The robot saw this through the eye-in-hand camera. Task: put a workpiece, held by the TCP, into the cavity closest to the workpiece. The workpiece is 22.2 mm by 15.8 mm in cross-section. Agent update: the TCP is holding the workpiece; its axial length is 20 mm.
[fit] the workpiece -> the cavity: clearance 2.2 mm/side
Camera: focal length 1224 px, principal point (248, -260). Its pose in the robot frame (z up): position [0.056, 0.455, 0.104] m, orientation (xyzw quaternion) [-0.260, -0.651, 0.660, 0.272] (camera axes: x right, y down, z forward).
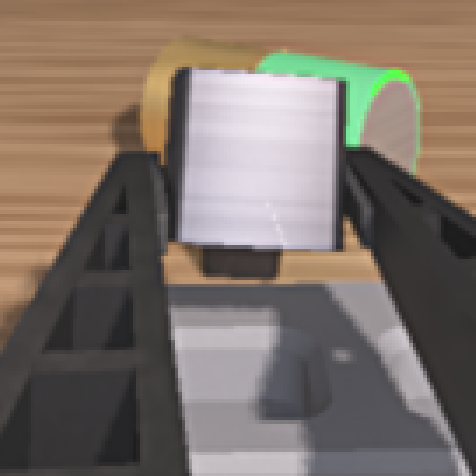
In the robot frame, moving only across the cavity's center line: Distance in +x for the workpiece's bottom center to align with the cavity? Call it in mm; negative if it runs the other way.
4

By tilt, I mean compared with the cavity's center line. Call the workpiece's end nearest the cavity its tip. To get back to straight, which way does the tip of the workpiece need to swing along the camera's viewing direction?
Away from the camera

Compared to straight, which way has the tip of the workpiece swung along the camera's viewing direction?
Toward the camera

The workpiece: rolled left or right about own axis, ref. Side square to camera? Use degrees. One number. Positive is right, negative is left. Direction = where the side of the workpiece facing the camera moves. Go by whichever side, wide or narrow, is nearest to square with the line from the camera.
7

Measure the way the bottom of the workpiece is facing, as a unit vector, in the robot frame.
[0.28, 0.23, -0.93]

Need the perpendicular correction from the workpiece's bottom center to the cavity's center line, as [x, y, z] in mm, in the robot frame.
[4.1, -3.3, 0.0]

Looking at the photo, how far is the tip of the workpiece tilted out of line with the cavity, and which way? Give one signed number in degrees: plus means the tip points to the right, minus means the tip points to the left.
-3°
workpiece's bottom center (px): (248, 247)
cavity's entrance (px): (205, 371)
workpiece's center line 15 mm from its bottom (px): (254, 122)
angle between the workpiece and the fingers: 111°

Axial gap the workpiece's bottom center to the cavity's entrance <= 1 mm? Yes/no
no
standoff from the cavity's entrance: 15 mm
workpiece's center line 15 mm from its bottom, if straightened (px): (249, 126)
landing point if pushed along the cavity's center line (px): (247, 369)
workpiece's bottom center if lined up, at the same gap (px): (206, 248)
